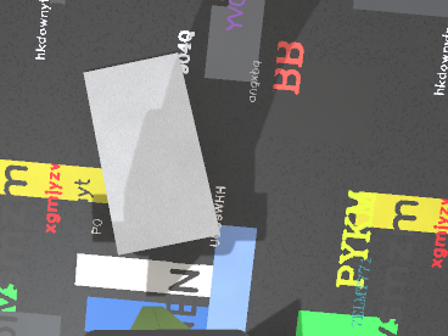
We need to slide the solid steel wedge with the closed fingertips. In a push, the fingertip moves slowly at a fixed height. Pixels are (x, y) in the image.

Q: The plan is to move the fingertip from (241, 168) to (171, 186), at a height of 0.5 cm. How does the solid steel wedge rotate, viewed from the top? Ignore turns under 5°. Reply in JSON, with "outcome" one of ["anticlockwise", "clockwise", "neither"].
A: {"outcome": "clockwise"}
